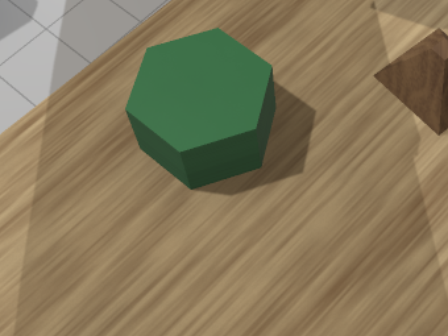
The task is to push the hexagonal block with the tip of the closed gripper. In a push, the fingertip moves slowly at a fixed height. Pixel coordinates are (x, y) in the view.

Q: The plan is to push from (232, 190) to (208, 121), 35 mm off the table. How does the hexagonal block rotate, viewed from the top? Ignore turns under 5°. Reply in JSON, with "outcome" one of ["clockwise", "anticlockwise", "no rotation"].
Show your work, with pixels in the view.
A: In the view, it goes mostly up.
The center of mass is at (204, 108). Projected to the push's height, it's at (201, 95).
The push's line passes through the center of mass.
Pushing up, through the center of mass, slides it with almost no turn.
Answer: {"outcome": "no rotation"}
